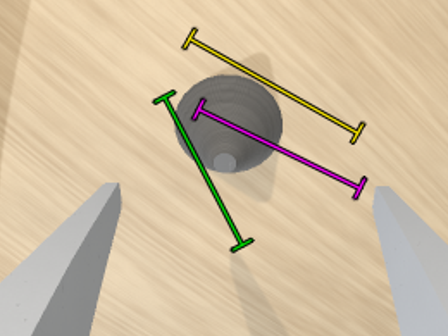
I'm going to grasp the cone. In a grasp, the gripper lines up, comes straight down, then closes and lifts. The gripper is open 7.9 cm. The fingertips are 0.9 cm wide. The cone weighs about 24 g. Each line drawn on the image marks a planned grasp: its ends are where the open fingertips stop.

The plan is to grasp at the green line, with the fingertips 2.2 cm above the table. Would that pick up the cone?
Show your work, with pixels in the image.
Open fingertips: (164, 97) and (242, 245)
Way in: clear.
The fingers overlap it by 0.4 cm from their tips.
They only catch its edge, so the first finger pushes it aside.
Answer: No
